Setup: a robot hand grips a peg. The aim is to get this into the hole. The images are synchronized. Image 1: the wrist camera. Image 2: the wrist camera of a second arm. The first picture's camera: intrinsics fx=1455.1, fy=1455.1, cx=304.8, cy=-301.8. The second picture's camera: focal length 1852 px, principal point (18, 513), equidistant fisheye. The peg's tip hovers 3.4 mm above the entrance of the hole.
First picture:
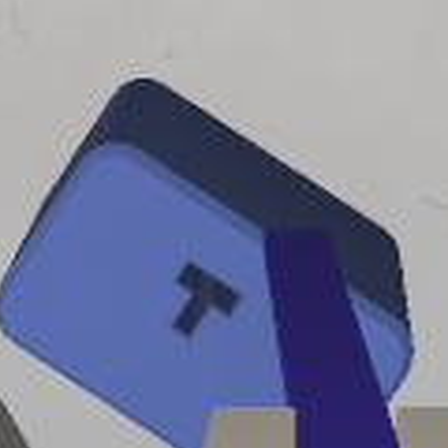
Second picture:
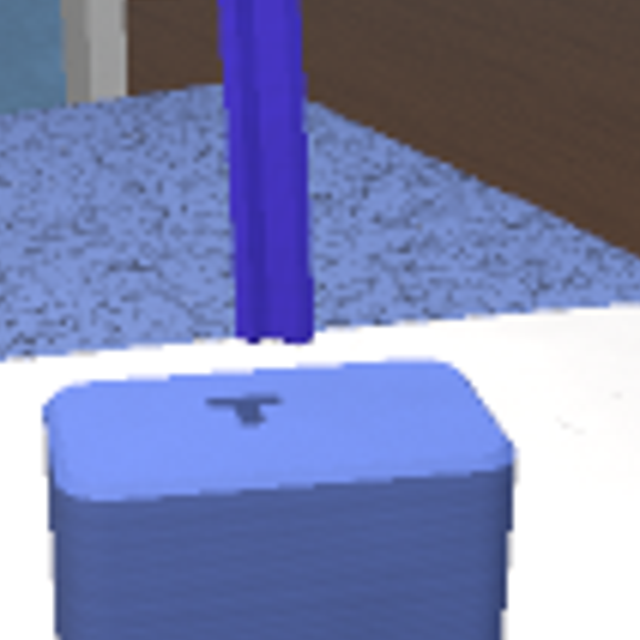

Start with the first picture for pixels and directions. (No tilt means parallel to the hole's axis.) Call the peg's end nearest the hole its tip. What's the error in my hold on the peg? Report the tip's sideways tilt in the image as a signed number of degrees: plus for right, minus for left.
-3°
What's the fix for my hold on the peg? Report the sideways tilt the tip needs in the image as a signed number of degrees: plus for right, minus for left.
3°
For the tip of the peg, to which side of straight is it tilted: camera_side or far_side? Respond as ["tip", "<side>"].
["tip", "far_side"]
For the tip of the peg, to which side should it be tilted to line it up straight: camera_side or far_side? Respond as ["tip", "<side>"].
["tip", "camera_side"]
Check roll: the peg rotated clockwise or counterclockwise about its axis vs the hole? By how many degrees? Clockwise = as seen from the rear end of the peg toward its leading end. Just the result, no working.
Counterclockwise, 33°
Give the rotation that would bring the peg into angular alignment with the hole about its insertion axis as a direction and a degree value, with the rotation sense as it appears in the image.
clockwise 33 deg
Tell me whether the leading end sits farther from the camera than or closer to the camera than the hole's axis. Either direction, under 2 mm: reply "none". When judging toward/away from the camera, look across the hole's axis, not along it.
Closer
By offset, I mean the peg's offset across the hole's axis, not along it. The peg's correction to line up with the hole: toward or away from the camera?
Away
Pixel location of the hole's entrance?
(198, 306)
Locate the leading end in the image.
(294, 261)
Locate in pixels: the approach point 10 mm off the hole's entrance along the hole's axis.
(192, 335)
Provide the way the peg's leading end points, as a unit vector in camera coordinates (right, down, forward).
[-0.07, 0.12, 0.99]
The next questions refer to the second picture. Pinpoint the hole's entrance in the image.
(248, 408)
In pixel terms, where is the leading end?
(284, 339)
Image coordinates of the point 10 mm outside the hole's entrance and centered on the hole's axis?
(247, 339)
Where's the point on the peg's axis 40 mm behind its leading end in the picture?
(270, 57)
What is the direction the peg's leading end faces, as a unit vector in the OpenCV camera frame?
[0.08, 0.95, 0.31]
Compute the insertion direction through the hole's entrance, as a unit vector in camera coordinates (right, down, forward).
[0.06, 0.89, 0.45]
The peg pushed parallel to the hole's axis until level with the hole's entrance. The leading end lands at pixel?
(284, 362)
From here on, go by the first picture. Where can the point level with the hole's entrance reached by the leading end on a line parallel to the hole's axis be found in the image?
(294, 252)
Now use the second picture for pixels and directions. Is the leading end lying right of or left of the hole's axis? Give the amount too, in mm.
Right, 5 mm
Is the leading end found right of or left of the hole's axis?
Right
